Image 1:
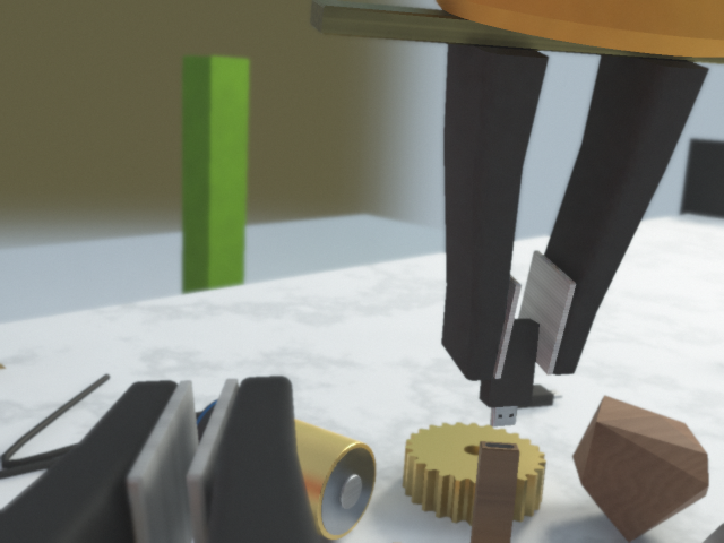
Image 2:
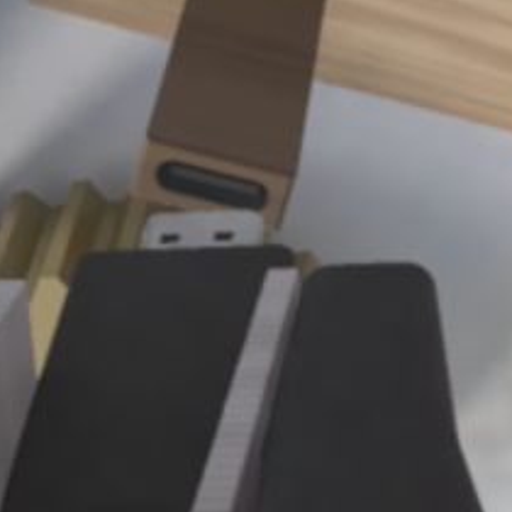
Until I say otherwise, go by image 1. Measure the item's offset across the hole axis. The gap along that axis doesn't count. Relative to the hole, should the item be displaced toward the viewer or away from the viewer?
Away from the viewer

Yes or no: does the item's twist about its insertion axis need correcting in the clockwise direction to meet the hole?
Yes

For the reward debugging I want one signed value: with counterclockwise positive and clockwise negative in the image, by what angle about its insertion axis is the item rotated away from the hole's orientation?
20°
